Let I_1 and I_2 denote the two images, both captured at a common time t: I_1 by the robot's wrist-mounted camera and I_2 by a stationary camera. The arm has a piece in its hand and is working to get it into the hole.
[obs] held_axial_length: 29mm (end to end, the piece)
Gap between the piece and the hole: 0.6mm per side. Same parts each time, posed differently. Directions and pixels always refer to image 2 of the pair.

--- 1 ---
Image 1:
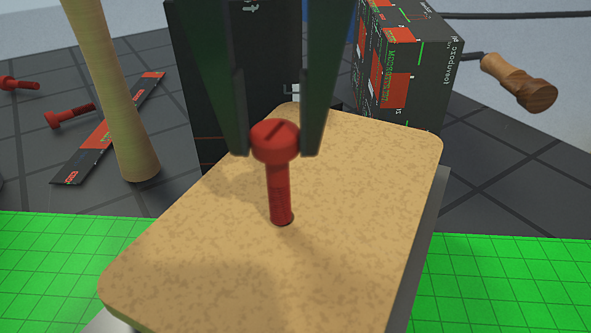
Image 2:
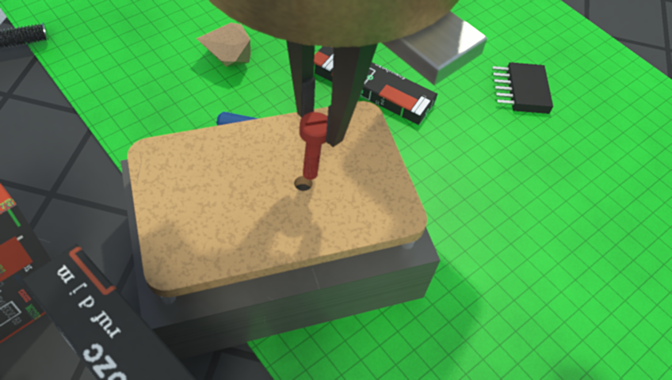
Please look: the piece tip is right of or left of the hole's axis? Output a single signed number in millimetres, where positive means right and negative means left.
2.3
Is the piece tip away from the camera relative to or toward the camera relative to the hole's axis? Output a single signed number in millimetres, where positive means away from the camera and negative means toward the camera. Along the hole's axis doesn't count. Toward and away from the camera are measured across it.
2.2

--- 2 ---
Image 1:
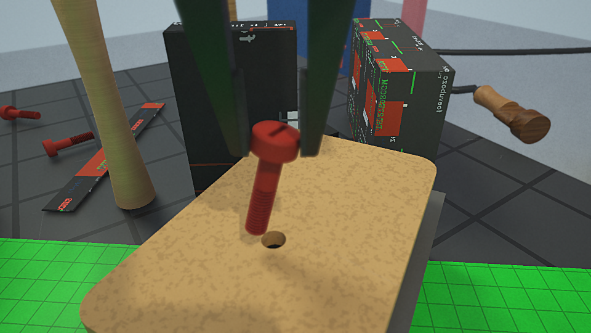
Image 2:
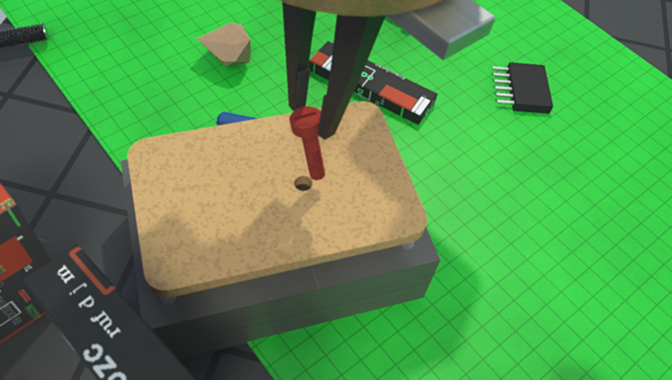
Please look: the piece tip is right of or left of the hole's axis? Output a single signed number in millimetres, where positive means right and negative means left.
5.2
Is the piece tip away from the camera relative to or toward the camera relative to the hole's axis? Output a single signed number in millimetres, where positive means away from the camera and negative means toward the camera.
-0.7

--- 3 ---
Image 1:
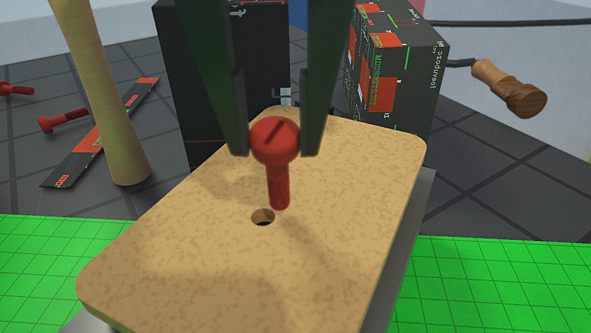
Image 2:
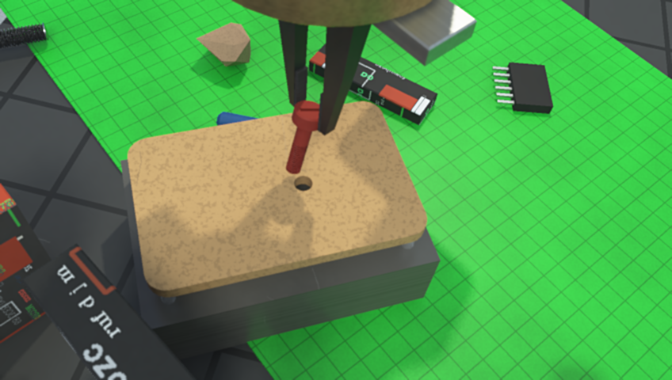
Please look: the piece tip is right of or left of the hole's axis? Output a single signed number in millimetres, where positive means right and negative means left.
-4.1
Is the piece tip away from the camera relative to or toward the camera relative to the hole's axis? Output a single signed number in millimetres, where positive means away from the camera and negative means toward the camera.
3.0
